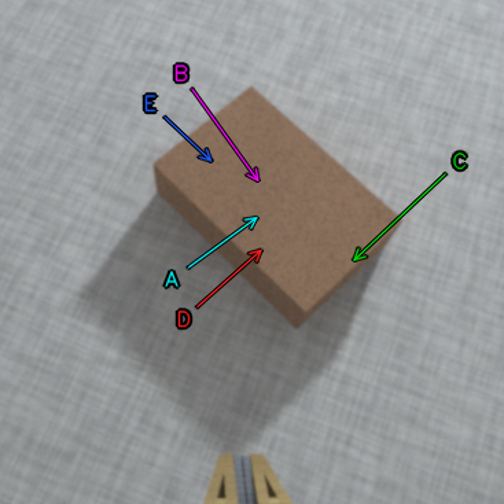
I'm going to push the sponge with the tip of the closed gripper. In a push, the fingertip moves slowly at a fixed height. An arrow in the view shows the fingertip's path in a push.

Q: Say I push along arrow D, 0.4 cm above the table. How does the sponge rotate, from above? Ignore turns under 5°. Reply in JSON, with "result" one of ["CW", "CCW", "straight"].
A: {"result": "CCW"}
